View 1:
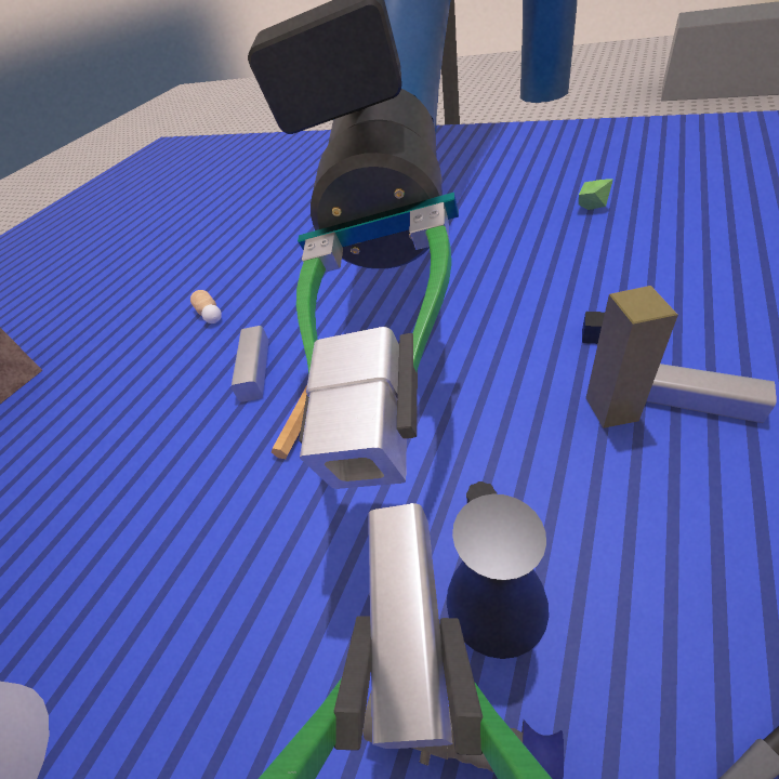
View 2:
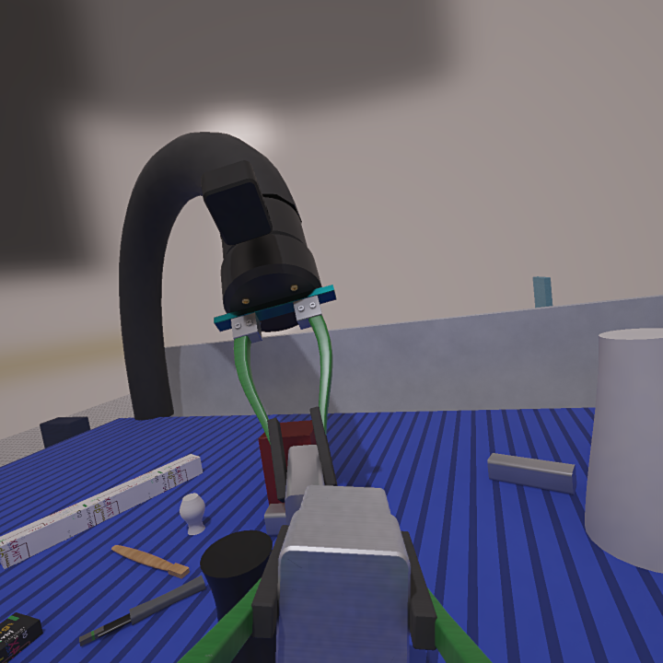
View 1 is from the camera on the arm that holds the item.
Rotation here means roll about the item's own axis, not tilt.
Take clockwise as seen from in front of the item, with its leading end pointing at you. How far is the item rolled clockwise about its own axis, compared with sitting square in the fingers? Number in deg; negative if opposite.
12

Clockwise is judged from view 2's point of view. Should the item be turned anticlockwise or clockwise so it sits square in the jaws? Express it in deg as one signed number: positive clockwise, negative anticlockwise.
-12
